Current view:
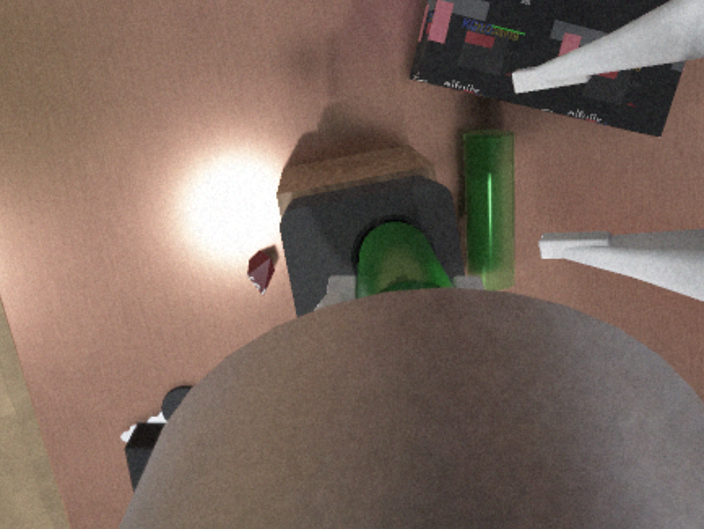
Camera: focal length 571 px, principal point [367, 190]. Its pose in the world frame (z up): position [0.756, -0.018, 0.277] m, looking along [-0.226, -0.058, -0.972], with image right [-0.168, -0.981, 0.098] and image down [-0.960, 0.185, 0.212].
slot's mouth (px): [393, 256]
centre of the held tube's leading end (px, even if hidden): [395, 257]
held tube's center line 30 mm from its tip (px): [400, 280]
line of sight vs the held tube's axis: 13°
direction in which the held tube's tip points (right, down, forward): [0.00, -0.10, 1.00]
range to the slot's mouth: 19.2 cm

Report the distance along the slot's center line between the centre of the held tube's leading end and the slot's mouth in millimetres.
Hard to tell when looking along the axis: roughly 0 to 11 mm. A look from the side would help.
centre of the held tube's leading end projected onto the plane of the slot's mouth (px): [394, 255]

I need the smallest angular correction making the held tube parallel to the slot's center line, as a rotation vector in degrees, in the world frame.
[4, -1, -1]

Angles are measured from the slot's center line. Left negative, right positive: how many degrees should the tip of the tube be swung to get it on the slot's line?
-4°

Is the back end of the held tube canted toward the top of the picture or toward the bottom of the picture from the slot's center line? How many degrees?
0°

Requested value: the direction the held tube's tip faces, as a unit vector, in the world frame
[-0.13, -0.08, -0.99]
